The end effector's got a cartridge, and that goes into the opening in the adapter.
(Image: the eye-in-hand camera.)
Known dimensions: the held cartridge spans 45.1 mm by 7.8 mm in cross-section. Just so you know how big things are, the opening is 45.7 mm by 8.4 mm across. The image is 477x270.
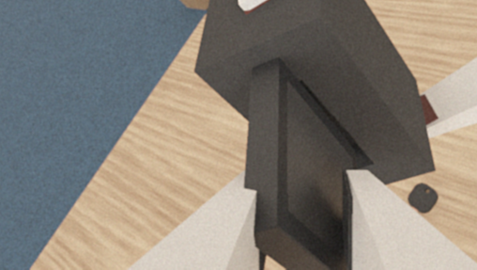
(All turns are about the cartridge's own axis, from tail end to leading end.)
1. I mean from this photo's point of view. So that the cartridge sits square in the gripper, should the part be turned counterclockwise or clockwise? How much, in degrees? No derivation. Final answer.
Clockwise, 28°
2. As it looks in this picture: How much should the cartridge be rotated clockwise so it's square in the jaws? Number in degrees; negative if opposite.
28
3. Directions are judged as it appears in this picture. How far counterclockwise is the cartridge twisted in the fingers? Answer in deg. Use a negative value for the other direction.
28
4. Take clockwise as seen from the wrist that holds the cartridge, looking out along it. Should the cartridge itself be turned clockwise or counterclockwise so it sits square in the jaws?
Clockwise
